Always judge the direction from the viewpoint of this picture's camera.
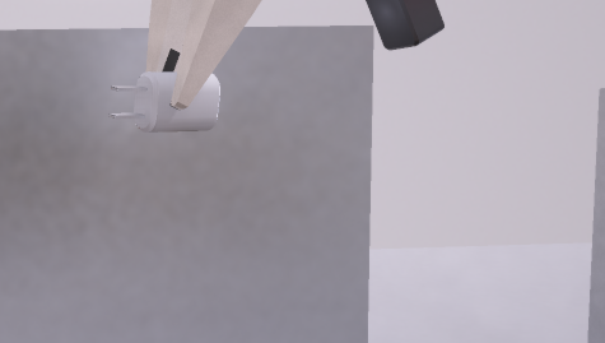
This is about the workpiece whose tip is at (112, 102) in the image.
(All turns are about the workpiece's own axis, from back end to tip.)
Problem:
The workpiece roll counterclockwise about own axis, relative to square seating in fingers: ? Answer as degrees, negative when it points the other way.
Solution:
-13.0
